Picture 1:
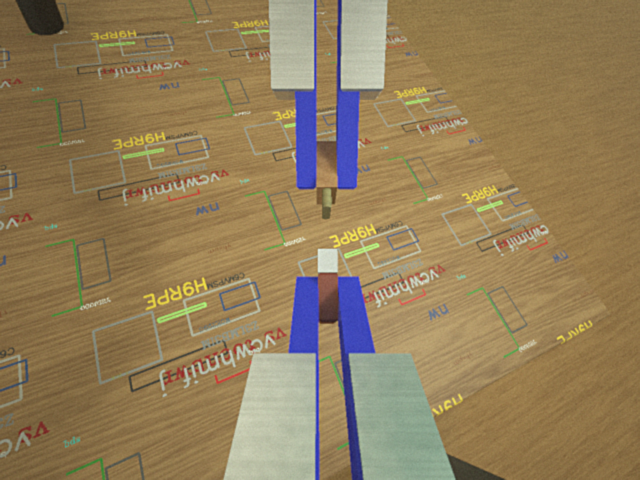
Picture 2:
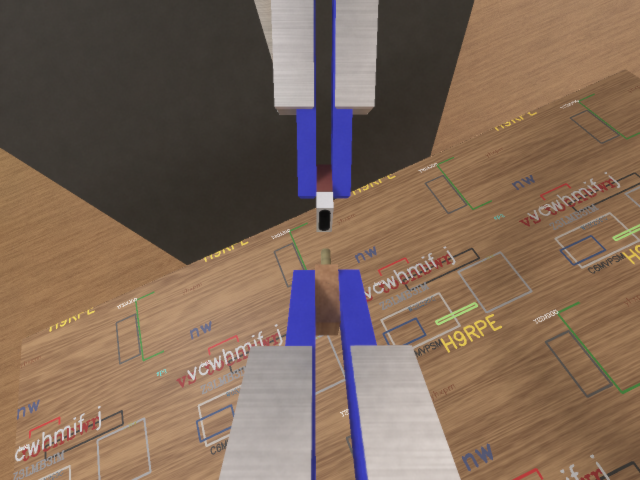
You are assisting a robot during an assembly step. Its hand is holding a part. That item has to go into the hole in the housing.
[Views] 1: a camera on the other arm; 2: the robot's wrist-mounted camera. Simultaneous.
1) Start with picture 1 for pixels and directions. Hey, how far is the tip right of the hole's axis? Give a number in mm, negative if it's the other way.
0.0

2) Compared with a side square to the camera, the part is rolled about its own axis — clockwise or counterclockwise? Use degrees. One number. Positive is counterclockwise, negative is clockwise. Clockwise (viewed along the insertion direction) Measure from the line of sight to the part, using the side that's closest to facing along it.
2

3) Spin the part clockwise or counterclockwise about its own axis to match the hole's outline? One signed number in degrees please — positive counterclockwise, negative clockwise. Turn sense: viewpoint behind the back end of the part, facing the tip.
0

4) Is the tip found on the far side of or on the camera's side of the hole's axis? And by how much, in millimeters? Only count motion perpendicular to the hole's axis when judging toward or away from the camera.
0.0 mm
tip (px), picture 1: x=326, y=213
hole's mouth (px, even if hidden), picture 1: x=326, y=255
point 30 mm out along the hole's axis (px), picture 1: x=326, y=199
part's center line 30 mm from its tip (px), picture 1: x=325, y=162
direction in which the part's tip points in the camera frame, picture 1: [0.00, 0.95, -0.30]
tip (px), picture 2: x=325, y=256
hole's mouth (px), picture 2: x=324, y=220
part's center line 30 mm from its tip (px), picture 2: x=326, y=315
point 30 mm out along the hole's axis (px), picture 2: x=325, y=271
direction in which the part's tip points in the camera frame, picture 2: [-0.01, -0.85, 0.53]
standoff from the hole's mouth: 22.2 mm
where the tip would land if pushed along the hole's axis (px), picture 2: x=324, y=220
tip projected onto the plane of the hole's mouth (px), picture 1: x=326, y=255
